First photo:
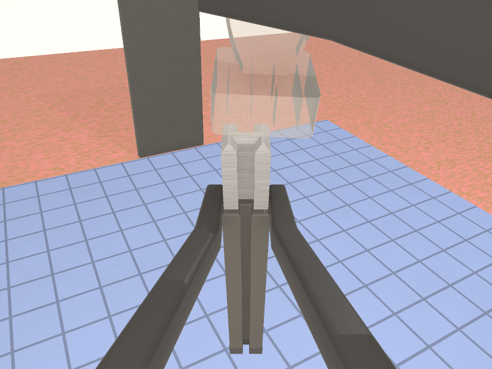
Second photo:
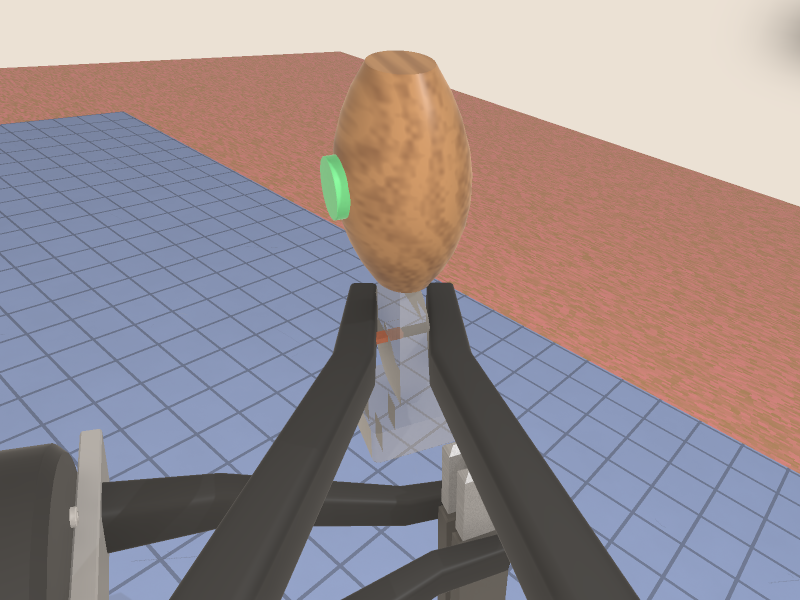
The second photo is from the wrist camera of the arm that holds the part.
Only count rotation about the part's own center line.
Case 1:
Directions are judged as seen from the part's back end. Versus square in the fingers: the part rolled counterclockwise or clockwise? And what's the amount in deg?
20.1 deg counterclockwise
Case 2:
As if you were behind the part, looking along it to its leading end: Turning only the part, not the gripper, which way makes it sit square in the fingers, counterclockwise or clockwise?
clockwise
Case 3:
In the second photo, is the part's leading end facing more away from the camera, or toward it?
away
